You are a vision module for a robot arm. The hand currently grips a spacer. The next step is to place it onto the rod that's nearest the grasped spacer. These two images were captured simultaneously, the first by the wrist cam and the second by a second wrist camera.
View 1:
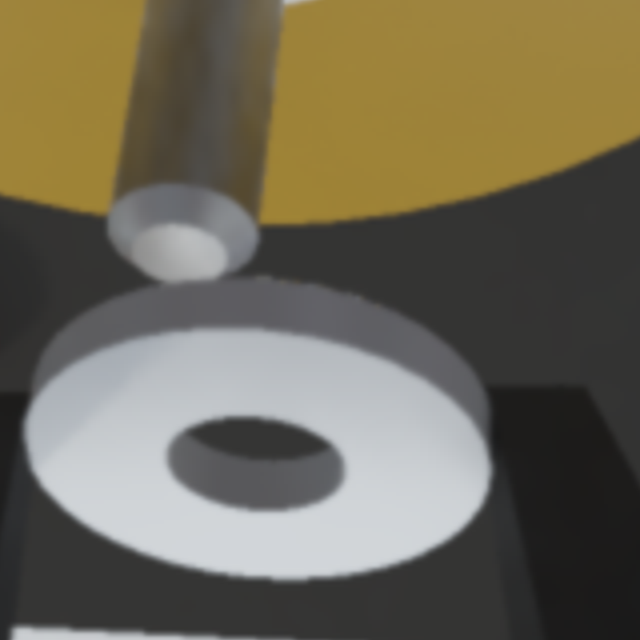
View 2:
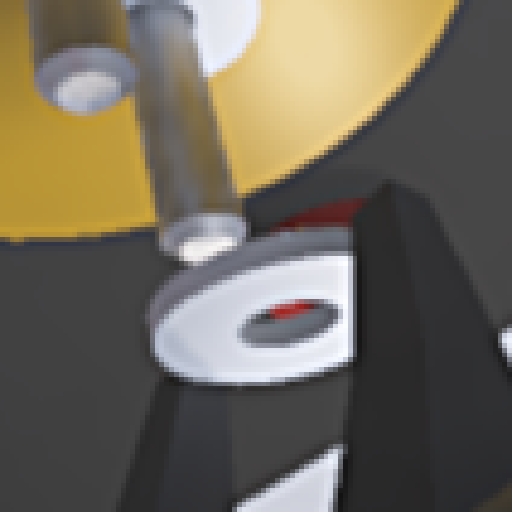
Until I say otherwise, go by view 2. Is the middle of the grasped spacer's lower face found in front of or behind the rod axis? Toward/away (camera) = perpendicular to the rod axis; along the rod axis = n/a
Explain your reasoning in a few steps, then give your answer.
View 2: leading end at (281, 296), rod at (207, 249)
View 1: leading end at (261, 413), rod at (179, 255)
Let g be the gap along the axis, d the offset away from view 2's camera, and s the offset to the right in view 2
s ≈ 7.1 mm
In view 2 it looks 7.9 mm out along the axis: 0.86 g + 0.52 d - 0.01 s = 7.9
In view 1 it looks 7.1 mm across the axis (right is positive): -0.59 d + 0.81 s = 7.1
Solving: g = 10.7 mm, d = -2.3 mm
Answer: In front
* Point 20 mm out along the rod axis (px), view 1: (144, 498)
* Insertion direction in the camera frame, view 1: [0.09, -0.81, 0.59]
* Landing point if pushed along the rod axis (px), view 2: (261, 227)
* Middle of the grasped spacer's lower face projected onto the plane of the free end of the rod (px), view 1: (274, 288)
